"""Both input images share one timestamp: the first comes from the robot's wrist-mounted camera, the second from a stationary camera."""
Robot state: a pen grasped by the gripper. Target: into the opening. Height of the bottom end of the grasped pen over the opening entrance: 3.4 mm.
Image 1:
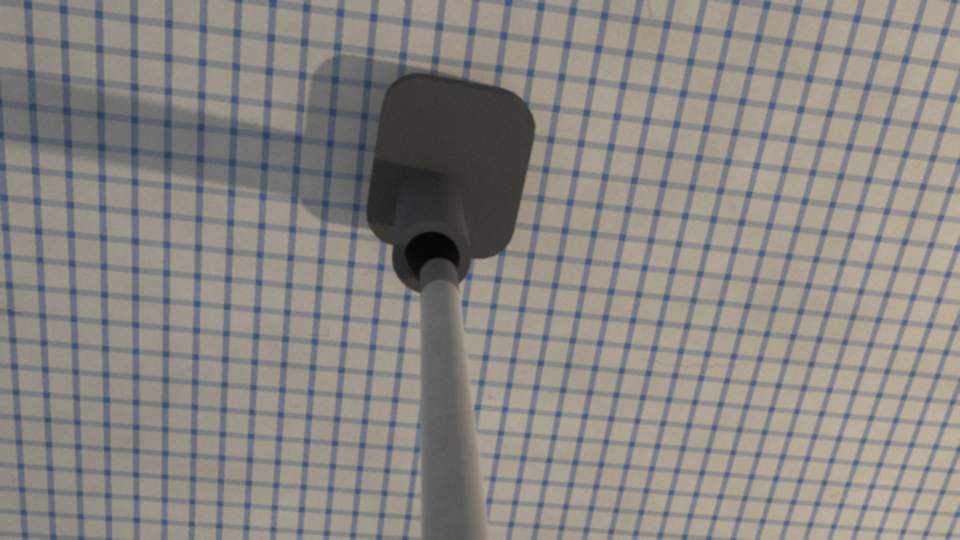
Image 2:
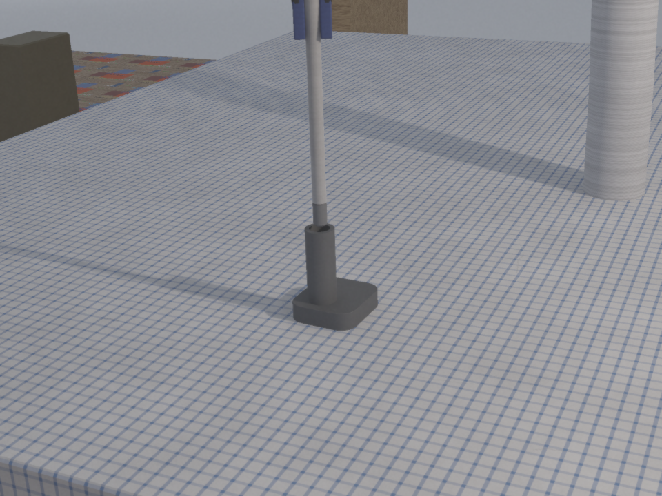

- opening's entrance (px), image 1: (431, 258)
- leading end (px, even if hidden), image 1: (438, 274)
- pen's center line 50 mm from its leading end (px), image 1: (445, 378)
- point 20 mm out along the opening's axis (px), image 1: (433, 290)
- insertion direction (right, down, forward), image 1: [-0.07, -0.35, 0.93]
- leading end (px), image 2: (320, 224)
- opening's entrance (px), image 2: (319, 228)
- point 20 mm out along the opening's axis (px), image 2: (318, 196)
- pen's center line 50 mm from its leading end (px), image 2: (317, 144)
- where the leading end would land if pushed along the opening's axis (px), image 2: (320, 229)
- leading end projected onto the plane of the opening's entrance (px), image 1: (438, 268)

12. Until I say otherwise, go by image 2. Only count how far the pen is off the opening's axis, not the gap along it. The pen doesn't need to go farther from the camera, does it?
Yes, it does.
